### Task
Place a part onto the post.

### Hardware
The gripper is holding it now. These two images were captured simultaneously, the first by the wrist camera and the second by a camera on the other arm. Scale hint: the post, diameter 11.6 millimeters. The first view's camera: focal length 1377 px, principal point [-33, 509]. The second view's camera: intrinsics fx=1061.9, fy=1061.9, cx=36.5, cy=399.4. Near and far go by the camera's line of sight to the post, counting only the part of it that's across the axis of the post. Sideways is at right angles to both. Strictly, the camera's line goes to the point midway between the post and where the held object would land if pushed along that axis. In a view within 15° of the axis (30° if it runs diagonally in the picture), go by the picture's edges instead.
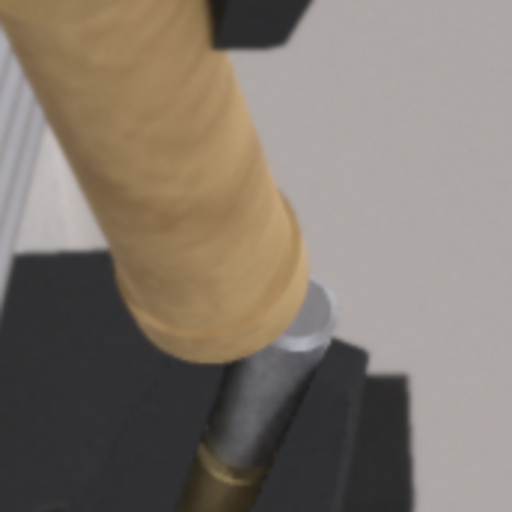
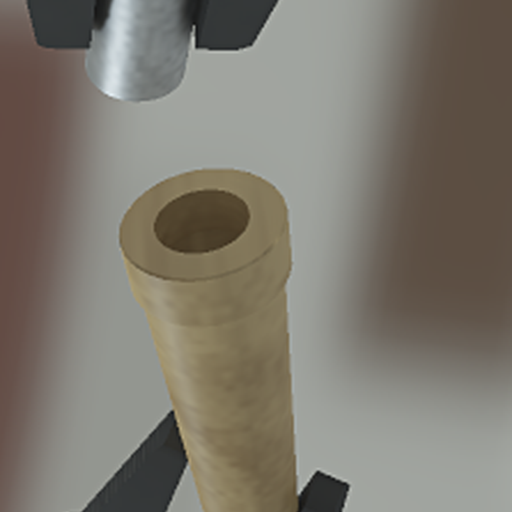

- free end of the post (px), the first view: [296, 306]
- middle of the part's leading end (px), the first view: [218, 280]
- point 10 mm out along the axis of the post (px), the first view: [312, 267]
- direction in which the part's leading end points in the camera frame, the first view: [0.34, 0.26, 0.90]
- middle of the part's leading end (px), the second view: [201, 220]
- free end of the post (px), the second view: [134, 73]
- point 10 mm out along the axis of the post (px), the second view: [126, 135]
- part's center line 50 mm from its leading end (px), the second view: [242, 459]
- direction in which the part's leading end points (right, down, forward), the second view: [-0.24, -0.64, -0.73]
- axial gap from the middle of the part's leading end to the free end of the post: 15.2 mm
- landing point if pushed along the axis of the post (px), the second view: [221, 133]
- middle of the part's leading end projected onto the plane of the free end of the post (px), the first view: [201, 339]
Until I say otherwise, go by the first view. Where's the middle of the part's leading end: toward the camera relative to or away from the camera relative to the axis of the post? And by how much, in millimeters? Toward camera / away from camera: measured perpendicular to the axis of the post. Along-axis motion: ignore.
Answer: toward, 8.7 mm
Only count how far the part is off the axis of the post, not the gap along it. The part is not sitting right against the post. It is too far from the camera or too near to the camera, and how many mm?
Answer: Too near to the camera, by 8.7 mm.
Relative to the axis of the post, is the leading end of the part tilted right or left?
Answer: right
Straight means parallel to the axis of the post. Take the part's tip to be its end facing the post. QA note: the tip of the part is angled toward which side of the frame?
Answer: Right
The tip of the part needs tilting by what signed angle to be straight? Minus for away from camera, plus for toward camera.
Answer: +10°
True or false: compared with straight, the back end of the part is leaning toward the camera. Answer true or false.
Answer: true
